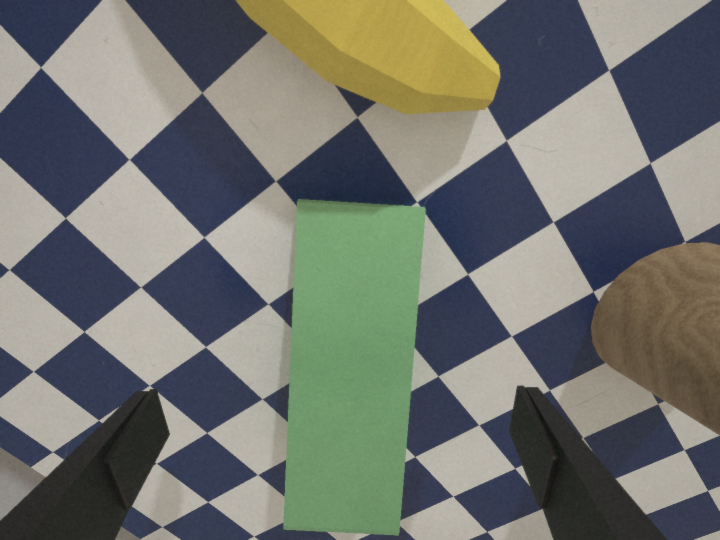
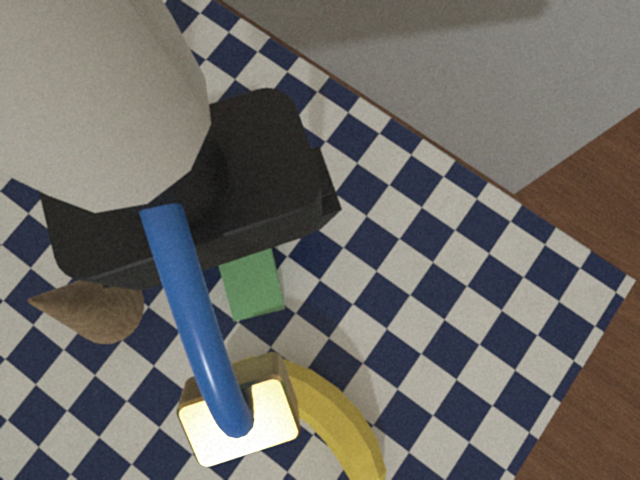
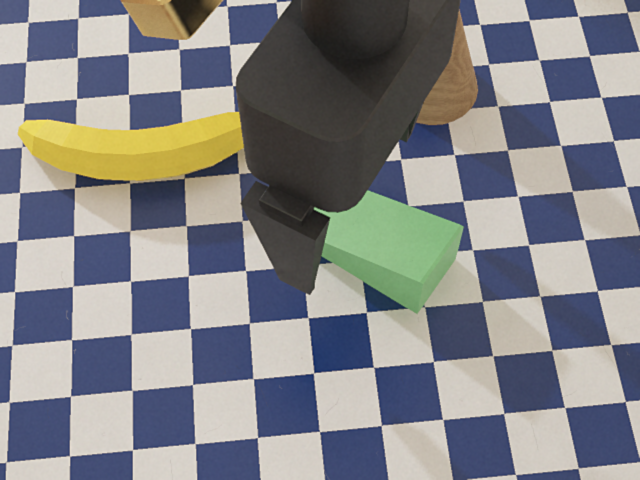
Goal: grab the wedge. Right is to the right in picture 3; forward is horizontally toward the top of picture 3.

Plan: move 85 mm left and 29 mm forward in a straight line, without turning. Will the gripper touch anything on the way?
No
